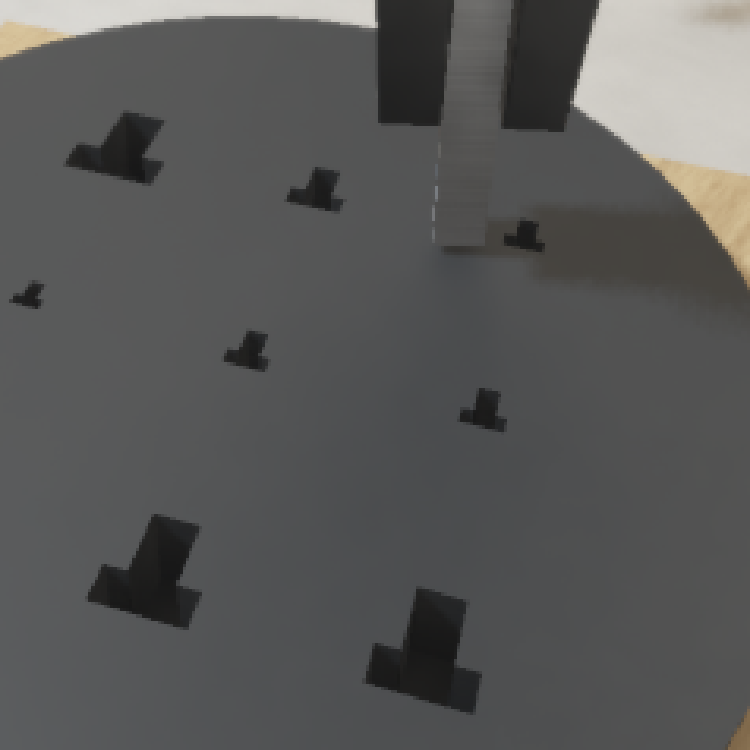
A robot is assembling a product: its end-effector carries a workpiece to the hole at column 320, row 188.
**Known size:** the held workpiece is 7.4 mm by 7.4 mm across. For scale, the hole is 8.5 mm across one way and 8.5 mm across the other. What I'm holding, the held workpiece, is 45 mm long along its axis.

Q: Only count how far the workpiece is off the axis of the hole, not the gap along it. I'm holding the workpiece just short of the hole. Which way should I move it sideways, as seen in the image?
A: Left.
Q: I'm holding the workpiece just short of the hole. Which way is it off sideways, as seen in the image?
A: Right.
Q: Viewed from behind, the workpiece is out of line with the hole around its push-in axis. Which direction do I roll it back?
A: Clockwise
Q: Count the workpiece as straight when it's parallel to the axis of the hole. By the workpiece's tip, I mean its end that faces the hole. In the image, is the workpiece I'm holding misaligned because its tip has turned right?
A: Yes
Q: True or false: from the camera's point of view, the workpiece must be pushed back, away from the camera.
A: True
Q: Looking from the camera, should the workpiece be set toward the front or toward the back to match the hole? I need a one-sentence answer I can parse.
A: It should be set toward the back.
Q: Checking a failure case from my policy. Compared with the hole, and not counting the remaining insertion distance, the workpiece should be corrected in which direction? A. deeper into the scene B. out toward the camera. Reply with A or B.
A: A
